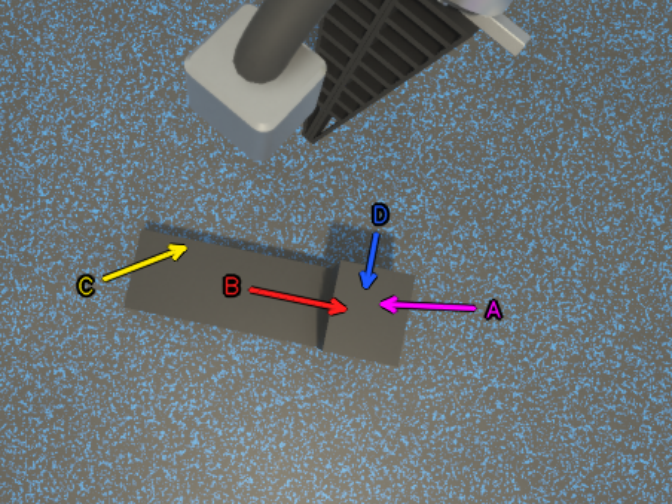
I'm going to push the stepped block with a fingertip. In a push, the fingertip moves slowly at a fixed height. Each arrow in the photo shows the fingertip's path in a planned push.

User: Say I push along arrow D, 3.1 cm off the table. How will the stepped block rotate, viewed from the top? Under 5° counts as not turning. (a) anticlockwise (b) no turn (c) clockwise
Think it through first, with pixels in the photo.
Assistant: The push goes from (376, 234) to (366, 286).
In the photo, it goes mostly down.
The center of mass is at (300, 302).
The push's line passes right of the center of mass.
Pushing down, right of the center of mass, turns it clockwise.
Answer: c
